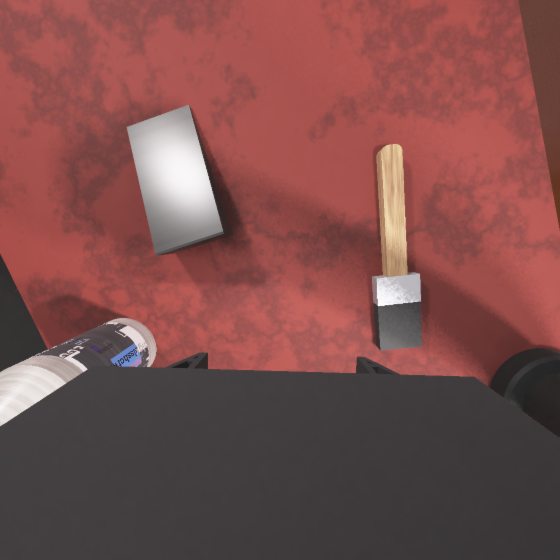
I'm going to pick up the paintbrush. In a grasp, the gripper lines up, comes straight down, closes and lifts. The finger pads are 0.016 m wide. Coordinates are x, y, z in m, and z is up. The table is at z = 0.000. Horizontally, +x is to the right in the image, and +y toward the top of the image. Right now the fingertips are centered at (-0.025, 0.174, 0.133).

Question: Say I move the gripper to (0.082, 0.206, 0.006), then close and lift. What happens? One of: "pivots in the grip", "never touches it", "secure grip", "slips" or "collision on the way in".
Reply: secure grip

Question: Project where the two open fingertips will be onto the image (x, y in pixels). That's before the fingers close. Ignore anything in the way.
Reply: (358, 270) and (434, 272)

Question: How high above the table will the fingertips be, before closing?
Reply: 0.006 m
